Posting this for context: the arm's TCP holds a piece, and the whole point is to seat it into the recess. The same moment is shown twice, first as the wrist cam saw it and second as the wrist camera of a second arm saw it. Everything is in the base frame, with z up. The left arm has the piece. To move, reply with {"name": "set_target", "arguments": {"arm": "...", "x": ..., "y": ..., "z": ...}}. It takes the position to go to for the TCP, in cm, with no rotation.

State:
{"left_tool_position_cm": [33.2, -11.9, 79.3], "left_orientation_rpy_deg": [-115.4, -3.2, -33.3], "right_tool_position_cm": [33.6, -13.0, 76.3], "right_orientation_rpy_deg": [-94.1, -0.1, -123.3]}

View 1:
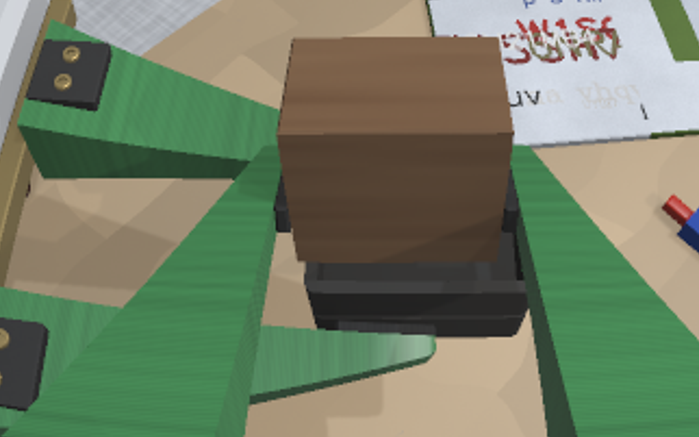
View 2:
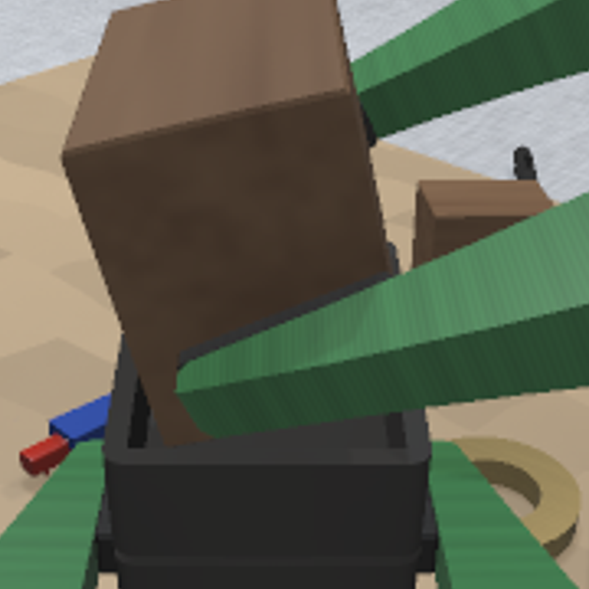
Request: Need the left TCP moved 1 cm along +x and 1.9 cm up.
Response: {"name": "set_target", "arguments": {"arm": "left", "x": 34.2, "y": -11.9, "z": 81.2}}
